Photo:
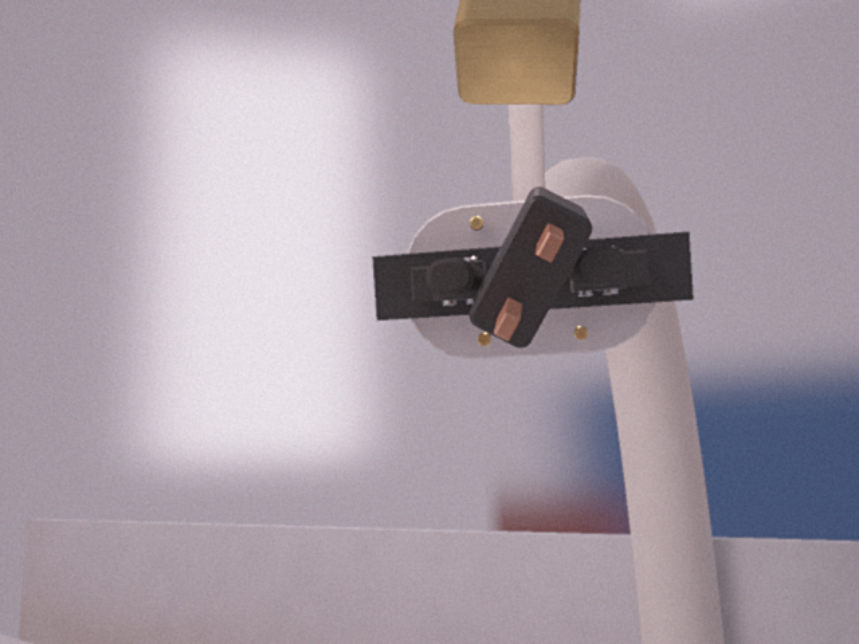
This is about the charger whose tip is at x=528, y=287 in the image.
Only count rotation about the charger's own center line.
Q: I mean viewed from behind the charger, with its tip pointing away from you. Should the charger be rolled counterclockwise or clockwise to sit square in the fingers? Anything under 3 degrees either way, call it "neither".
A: Clockwise

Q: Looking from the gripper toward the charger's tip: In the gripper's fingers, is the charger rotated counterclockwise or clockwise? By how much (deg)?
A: 32 degrees counterclockwise
